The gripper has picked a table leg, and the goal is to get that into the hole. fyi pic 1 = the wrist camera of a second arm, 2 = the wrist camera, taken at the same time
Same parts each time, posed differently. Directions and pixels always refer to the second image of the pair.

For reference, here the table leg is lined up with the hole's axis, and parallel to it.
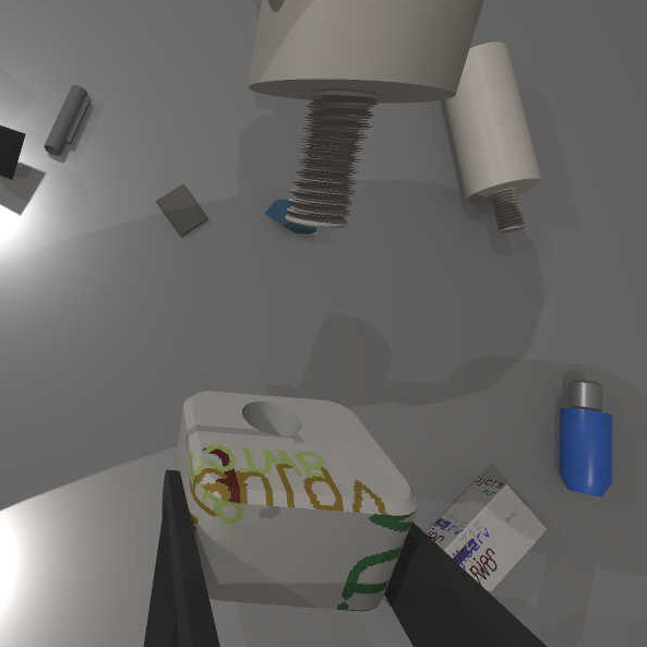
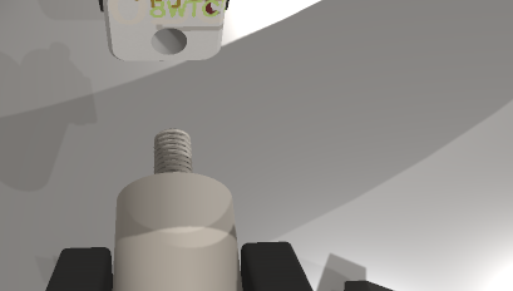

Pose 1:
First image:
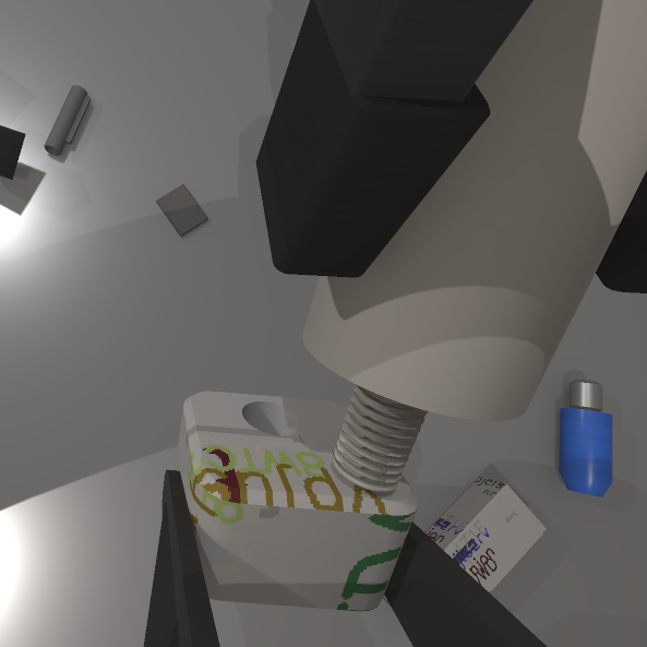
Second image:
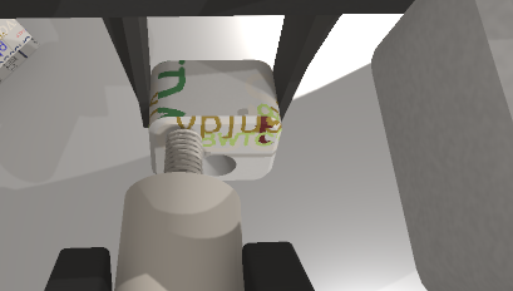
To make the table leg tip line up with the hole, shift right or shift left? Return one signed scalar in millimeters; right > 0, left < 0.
8.9
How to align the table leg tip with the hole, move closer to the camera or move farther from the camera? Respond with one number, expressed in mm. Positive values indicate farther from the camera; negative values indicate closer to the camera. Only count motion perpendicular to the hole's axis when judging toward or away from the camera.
16.6
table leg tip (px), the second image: [184, 139]
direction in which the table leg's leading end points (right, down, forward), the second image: [0.05, -0.78, 0.62]

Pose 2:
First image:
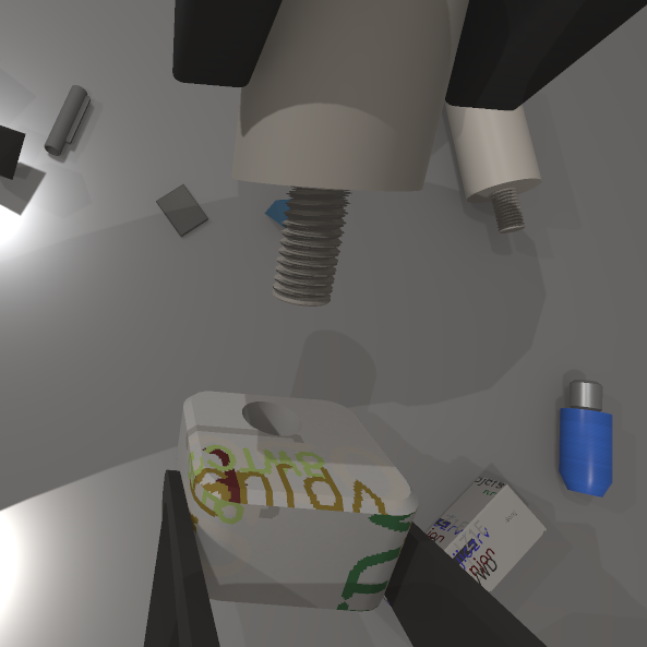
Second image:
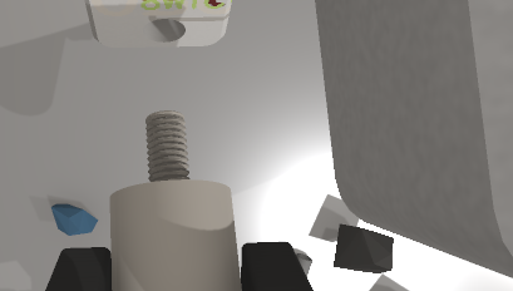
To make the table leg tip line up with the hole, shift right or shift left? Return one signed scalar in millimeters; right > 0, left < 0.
0.4
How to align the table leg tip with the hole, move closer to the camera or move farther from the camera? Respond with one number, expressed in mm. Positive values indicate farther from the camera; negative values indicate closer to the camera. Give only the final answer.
0.0
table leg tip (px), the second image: [165, 117]
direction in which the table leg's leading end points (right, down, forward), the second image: [-0.06, -0.93, 0.36]

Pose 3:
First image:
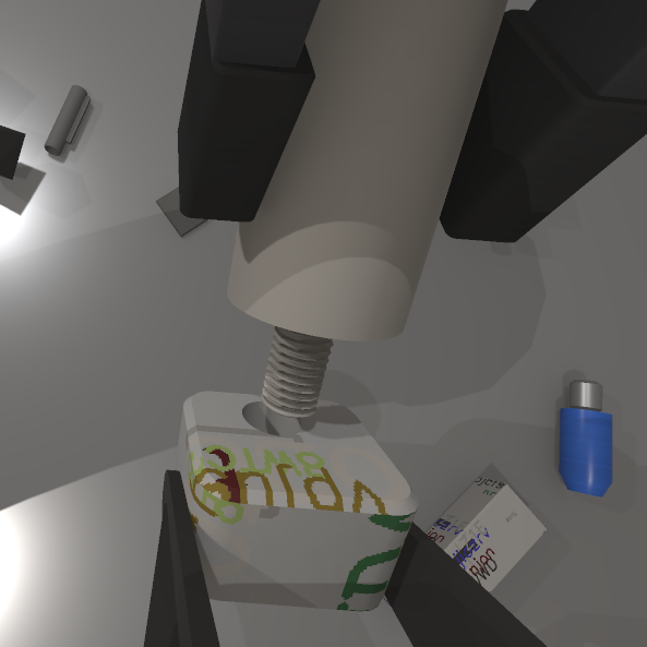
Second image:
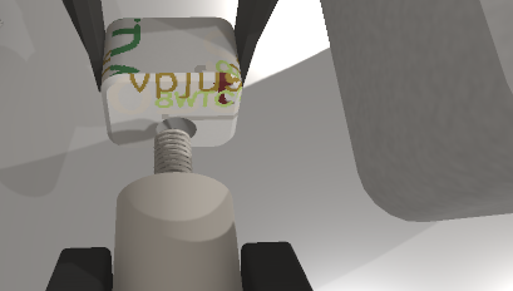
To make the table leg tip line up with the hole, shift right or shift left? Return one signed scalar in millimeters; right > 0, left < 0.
1.2
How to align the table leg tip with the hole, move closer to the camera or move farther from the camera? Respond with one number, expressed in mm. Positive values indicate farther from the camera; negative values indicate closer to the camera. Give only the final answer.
2.7
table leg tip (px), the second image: [172, 139]
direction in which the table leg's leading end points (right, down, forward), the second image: [-0.02, -0.78, 0.62]

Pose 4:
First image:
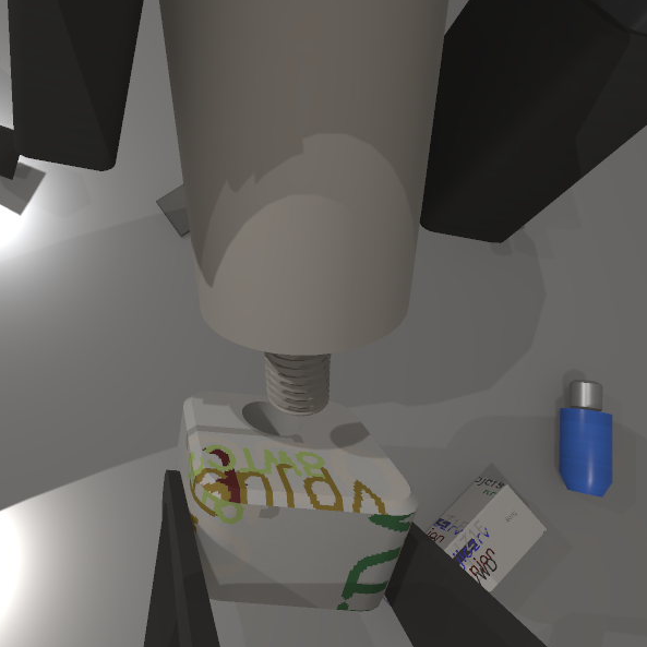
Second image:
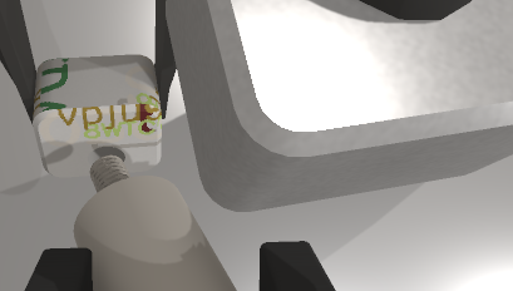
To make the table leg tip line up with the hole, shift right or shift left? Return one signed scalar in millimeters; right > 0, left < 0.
0.1
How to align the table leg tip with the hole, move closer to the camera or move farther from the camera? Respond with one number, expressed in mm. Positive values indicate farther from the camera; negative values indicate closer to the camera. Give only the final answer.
9.0
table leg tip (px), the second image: [106, 168]
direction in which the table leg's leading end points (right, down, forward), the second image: [-0.38, -0.58, 0.72]
